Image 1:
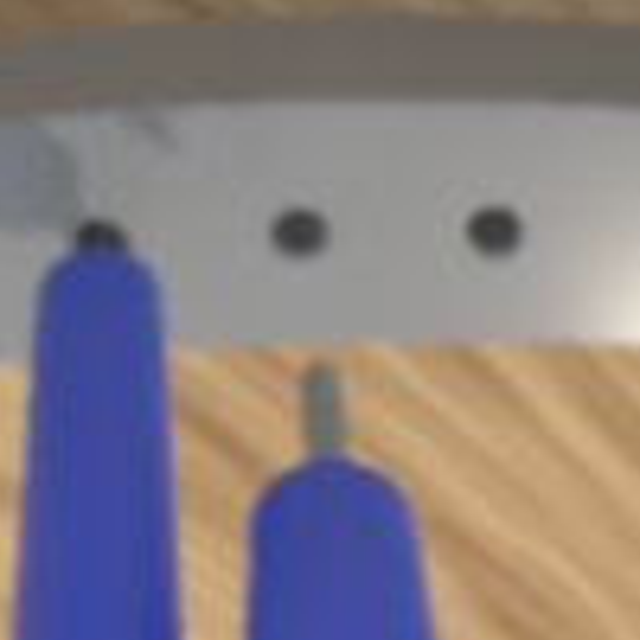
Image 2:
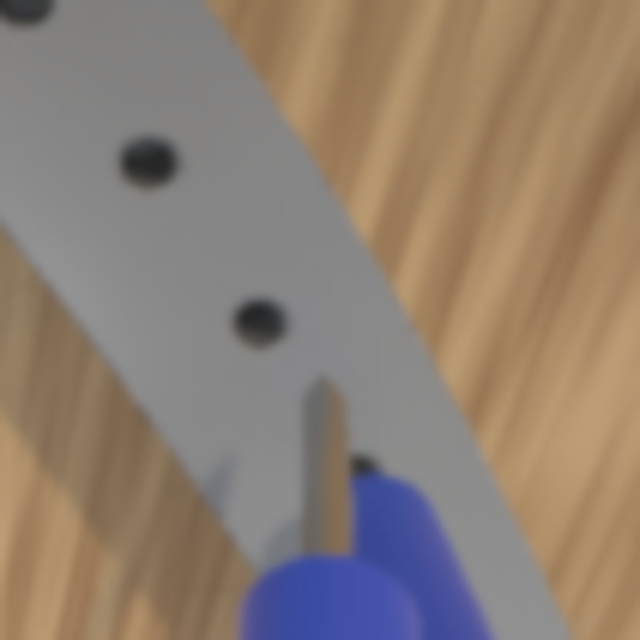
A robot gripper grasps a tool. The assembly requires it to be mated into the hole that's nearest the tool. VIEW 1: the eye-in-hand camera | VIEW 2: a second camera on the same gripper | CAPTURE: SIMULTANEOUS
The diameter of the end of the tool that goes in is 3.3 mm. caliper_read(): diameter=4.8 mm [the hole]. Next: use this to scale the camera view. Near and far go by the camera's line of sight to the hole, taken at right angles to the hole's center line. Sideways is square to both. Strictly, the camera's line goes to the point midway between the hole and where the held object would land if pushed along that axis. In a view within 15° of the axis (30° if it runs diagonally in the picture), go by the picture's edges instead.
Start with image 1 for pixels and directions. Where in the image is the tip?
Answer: (318, 360)
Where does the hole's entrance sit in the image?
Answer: (299, 234)
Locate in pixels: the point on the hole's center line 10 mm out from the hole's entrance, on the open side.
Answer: (311, 282)
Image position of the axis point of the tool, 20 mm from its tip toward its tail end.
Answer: (326, 453)
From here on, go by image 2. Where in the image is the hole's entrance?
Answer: (260, 326)
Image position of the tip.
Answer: (323, 375)
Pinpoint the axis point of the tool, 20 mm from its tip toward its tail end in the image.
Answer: (327, 508)
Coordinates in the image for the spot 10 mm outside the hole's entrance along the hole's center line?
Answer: (273, 359)
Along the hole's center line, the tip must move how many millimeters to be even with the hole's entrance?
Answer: 18.2 mm
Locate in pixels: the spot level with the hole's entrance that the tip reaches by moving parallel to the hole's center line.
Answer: (293, 314)
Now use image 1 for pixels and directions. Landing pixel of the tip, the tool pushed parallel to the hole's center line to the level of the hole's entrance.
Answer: (296, 264)
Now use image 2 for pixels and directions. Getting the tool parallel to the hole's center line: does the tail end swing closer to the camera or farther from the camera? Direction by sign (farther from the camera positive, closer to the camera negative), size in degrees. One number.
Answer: -6
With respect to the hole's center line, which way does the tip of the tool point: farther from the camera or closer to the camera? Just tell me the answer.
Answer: Closer
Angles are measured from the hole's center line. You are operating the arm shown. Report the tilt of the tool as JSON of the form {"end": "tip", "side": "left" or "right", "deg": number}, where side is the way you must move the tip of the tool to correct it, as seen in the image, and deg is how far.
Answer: {"end": "tip", "side": "left", "deg": 10}
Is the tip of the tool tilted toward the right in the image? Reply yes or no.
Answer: yes
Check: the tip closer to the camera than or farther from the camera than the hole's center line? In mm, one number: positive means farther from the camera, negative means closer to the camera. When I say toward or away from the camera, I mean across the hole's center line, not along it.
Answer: -0.1
